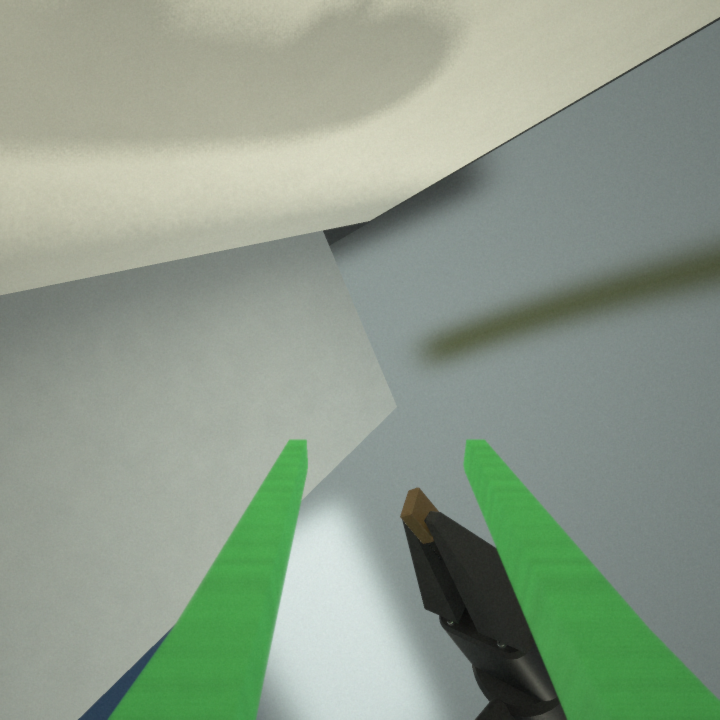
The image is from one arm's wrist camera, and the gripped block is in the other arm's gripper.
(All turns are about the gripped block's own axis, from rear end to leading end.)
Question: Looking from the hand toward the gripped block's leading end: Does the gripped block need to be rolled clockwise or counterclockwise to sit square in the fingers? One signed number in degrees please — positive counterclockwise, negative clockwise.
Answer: 22
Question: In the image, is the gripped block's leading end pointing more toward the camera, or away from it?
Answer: Toward
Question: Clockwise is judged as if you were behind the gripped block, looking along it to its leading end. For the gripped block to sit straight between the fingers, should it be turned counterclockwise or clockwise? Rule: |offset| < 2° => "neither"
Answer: Counterclockwise
